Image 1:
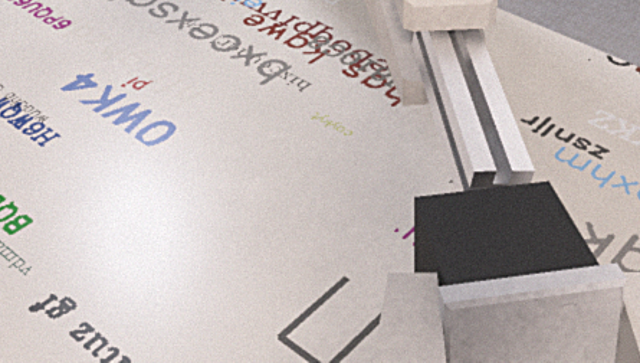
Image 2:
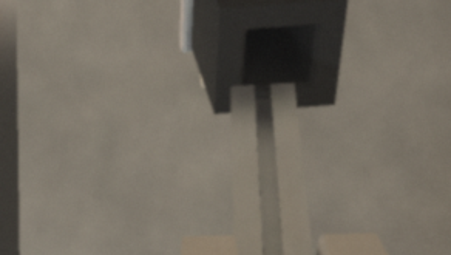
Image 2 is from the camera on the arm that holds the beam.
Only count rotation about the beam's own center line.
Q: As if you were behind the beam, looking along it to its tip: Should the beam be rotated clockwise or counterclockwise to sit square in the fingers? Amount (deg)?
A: clockwise, 7°
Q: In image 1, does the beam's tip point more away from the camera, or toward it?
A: toward
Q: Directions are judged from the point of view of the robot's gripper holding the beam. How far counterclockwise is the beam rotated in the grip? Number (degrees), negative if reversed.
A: 7
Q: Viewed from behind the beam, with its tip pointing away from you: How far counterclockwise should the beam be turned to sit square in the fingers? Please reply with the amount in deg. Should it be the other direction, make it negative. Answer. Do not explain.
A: -7
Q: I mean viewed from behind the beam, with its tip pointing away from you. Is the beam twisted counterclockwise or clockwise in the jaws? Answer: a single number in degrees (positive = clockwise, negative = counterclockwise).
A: -7
